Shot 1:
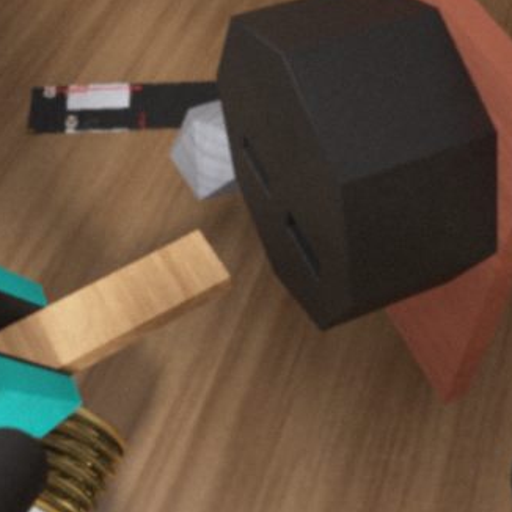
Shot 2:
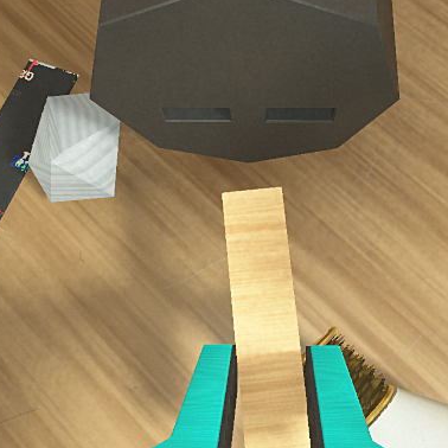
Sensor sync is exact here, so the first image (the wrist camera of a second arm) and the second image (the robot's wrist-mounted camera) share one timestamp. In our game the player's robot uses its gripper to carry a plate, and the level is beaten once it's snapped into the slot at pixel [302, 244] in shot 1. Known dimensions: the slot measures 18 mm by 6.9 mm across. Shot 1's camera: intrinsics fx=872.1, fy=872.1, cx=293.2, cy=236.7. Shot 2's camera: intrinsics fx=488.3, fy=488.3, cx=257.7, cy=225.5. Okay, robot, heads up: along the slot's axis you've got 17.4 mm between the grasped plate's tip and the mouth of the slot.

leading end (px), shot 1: (215, 258)
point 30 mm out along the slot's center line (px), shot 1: (184, 286)
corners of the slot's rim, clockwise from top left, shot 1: (286, 208), (319, 264), (317, 281), (286, 226)
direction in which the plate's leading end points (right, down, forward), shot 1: [0.85, -0.45, 0.27]
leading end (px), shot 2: (252, 192)
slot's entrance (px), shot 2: (300, 115)
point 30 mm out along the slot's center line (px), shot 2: (301, 220)
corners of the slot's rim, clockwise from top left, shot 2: (267, 108), (335, 108), (331, 121), (267, 121)
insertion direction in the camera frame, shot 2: [0.01, -0.96, 0.29]
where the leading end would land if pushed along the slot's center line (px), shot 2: (252, 137)
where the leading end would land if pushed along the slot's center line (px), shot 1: (278, 237)
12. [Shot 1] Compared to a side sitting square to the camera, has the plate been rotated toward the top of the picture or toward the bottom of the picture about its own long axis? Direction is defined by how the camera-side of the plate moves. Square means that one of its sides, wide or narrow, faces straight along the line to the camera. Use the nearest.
up
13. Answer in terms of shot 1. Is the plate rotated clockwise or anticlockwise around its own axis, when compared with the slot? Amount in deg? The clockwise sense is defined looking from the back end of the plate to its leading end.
1° anticlockwise
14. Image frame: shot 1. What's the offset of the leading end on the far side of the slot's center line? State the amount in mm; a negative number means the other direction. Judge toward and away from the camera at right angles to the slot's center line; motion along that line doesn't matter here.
18.1
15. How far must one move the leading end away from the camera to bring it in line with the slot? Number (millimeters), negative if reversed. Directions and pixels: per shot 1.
-18.1
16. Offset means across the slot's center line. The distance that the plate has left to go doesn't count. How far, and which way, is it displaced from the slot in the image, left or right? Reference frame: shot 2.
13.4 mm left
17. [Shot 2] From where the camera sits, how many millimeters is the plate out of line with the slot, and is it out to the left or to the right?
13.4 mm, to the left
